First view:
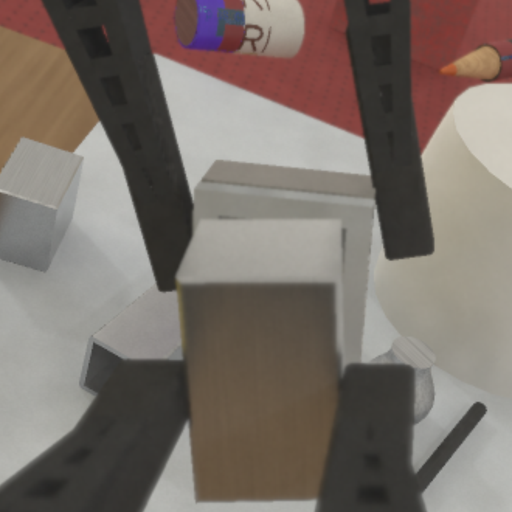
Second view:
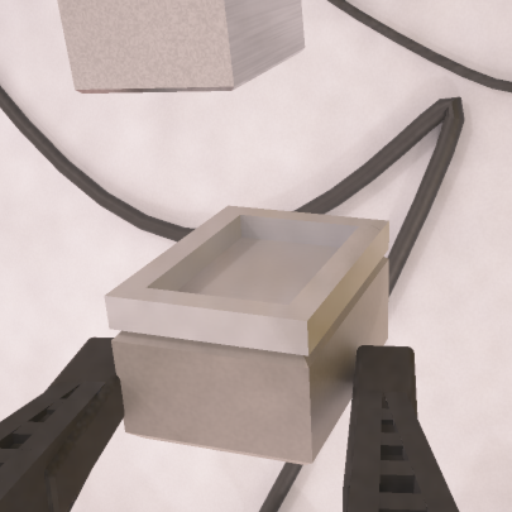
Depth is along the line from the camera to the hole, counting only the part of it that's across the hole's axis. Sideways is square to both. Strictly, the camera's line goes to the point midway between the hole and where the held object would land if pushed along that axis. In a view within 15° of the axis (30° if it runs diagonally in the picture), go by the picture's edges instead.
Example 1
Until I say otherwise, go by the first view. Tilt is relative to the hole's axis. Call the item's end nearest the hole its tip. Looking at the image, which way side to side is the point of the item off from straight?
Left
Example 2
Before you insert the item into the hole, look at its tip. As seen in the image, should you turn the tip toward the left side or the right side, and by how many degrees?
The right side, 3 degrees
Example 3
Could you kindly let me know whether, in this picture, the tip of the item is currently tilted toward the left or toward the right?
The tip is tilted toward the left.
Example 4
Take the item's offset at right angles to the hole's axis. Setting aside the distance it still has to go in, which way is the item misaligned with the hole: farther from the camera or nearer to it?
Nearer
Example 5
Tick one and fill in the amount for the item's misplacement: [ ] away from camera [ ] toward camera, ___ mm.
Toward camera, 10 mm
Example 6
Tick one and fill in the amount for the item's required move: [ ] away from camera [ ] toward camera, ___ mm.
Away from camera, 10 mm
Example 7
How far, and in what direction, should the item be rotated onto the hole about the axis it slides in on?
5 degrees clockwise
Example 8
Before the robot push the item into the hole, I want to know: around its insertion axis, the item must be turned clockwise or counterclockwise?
Clockwise
